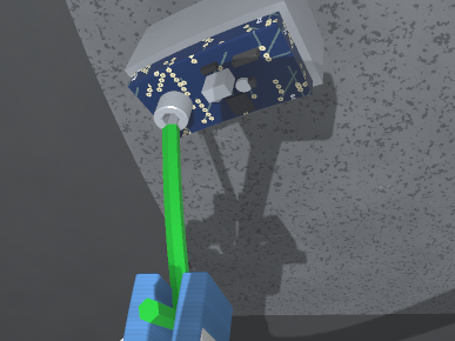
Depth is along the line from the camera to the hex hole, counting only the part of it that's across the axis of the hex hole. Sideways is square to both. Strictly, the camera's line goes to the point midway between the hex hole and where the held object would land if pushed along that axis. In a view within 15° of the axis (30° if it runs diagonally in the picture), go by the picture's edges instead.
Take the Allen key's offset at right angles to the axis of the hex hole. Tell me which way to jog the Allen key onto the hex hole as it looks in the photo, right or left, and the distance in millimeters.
Left, 1.0 millimeters
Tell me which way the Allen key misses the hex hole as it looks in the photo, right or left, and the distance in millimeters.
Right, 1.0 millimeters
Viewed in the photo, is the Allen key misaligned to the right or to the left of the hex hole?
Right
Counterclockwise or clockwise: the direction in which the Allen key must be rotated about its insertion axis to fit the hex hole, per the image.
counterclockwise
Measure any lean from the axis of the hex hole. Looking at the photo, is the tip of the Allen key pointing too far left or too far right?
It's pointing too far left.
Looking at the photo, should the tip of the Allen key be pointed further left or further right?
It should be pointed further right.
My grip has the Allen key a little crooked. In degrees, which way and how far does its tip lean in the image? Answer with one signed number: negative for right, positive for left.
15°
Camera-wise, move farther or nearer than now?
Nearer
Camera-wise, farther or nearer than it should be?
Farther
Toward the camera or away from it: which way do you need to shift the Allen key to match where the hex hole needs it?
Toward
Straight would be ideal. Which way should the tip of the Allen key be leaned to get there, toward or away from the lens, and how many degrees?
Away from the lens, 5°
